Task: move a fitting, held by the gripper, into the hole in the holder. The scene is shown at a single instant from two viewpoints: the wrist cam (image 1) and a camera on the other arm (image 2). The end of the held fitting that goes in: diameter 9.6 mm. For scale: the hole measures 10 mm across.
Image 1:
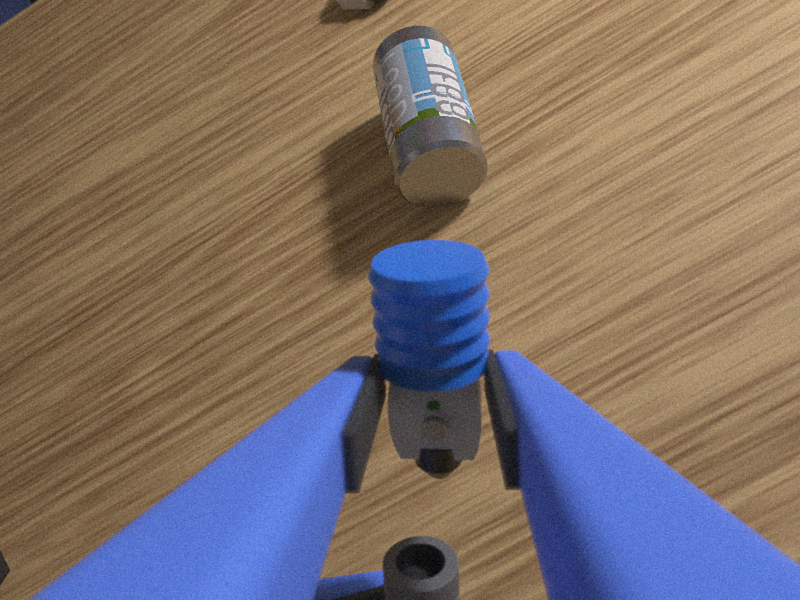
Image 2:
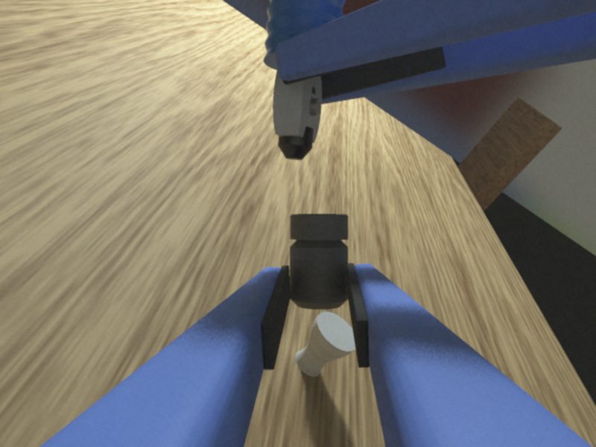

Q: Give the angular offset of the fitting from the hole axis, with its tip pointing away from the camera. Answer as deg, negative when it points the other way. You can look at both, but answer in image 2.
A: +1.9
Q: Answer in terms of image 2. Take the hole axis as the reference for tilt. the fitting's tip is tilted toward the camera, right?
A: no
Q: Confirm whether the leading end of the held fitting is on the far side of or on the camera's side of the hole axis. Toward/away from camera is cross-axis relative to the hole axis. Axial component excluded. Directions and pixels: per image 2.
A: Far side
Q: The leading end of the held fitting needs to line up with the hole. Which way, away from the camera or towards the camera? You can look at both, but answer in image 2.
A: Towards
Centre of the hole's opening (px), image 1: (420, 560)
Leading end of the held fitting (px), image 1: (439, 471)
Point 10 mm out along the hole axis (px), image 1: (418, 519)
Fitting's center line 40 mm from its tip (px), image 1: (429, 291)
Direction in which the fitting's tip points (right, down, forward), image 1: [0.07, 0.91, 0.42]
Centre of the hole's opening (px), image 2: (319, 214)
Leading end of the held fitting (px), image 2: (294, 159)
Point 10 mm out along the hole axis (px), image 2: (319, 176)
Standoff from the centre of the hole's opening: 15.4 mm
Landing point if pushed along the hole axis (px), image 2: (293, 214)
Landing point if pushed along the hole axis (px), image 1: (441, 533)
